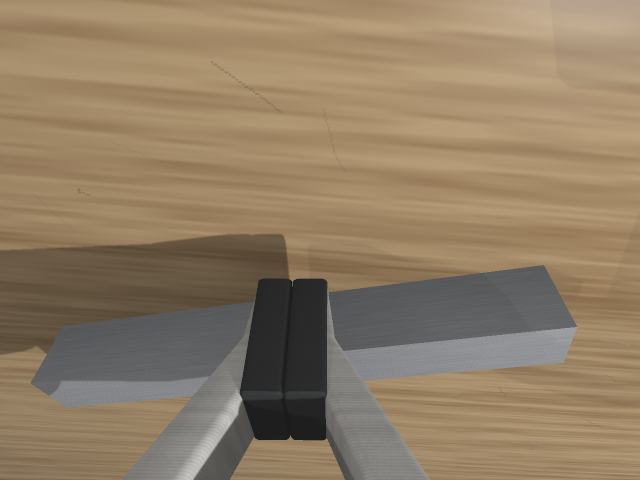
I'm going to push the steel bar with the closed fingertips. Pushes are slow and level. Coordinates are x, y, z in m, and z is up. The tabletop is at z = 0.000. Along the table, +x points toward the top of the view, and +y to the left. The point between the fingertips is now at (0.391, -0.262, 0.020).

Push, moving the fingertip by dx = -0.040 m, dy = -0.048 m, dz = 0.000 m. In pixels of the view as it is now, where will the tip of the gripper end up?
(431, 377)

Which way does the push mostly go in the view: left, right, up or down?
right

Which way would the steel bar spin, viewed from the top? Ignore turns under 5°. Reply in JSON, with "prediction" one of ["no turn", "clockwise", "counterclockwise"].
{"prediction": "clockwise"}

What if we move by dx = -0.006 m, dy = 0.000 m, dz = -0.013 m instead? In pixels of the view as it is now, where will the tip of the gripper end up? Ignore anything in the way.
(298, 284)

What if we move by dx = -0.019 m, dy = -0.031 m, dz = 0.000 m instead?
(393, 343)
